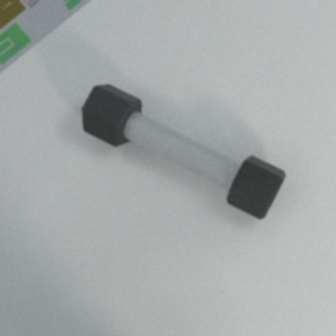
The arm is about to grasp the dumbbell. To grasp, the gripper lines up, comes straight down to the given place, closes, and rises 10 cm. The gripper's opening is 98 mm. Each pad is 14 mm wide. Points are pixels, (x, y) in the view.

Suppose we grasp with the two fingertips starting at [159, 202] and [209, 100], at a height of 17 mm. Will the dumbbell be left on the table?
No.
